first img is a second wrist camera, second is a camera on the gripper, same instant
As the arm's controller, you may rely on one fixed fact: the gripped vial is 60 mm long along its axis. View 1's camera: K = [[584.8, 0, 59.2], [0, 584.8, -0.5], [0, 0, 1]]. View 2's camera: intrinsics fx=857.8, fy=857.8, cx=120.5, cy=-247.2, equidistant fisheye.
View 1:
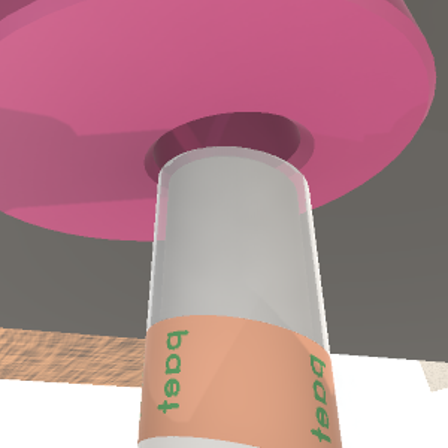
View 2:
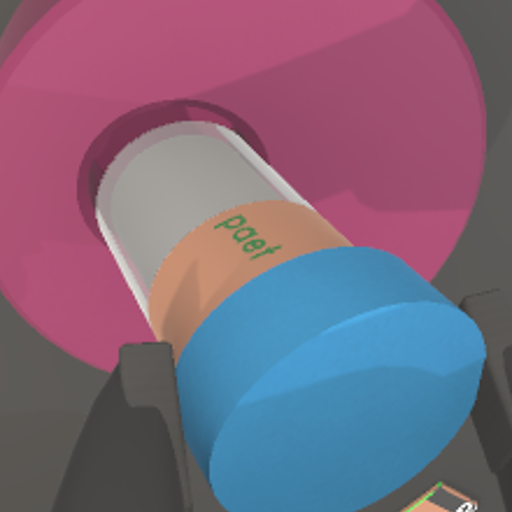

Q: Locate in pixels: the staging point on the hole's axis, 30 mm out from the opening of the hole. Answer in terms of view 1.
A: [266, 327]

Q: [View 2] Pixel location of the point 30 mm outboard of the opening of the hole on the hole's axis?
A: [200, 282]

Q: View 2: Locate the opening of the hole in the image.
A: [174, 186]

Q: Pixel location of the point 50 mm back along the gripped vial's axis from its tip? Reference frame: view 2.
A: [317, 376]

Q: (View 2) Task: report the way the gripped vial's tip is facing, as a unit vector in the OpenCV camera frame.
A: [-0.26, 0.02, 0.97]

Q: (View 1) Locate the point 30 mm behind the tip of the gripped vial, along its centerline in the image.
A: [234, 356]

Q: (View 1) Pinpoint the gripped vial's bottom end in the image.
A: [231, 183]

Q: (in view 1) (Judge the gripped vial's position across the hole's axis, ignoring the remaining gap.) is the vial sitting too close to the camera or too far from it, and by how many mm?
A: too far from the camera, 1.0 mm

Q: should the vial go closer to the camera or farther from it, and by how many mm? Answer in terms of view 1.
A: closer to the camera, 1.0 mm

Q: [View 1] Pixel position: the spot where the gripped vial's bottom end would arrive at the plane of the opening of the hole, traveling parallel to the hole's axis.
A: [225, 161]

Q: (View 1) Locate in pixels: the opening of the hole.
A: [227, 158]

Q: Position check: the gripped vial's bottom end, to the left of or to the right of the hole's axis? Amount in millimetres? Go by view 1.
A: Left, 0.4 mm

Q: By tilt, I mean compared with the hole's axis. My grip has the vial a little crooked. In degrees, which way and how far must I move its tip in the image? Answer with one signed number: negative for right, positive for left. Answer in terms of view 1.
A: 10°

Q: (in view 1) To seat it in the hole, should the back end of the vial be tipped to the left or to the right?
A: right

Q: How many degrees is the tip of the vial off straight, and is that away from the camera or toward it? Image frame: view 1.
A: 6°, away from the camera

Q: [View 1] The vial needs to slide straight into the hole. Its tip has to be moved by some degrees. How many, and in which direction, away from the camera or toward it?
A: 6 degrees, toward the camera.

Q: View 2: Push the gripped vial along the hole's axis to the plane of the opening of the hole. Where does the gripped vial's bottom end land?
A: [174, 181]

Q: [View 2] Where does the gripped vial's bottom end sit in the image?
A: [177, 194]

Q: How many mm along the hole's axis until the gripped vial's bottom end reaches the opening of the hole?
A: 4.8 mm
